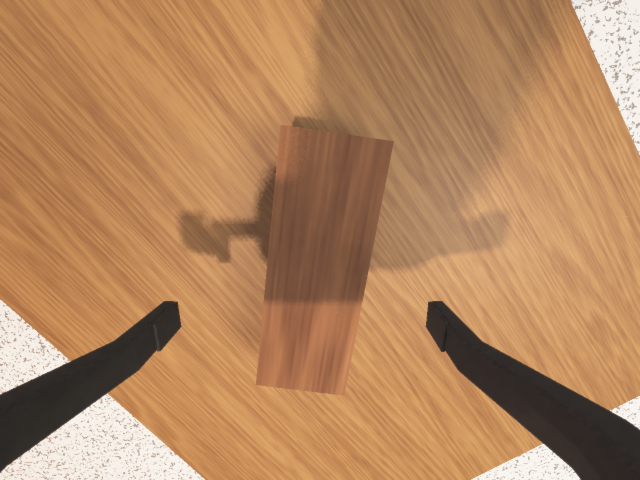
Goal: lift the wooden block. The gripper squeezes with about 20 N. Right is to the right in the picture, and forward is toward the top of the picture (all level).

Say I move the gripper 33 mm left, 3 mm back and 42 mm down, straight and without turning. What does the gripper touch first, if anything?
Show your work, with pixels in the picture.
Path of the gripper's tip: (302, 314) to (250, 281)
Height above the table: 61 mm to 19 mm
After 37 mm, a finger hits the wooden block at (366, 281).
Answer: The wooden block

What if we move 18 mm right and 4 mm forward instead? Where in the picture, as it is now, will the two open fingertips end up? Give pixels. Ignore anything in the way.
(219, 306) and (468, 306)

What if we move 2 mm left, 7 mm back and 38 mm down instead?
(209, 289) and (398, 289)

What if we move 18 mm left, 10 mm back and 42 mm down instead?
(185, 292) and (369, 292)

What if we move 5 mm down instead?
(185, 308) and (422, 308)

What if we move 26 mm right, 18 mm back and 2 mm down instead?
(243, 347) and (477, 347)

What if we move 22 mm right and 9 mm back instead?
(231, 332) and (474, 333)

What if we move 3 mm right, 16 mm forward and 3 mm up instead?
(179, 283) and (441, 282)

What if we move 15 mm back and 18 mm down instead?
(200, 323) and (411, 323)
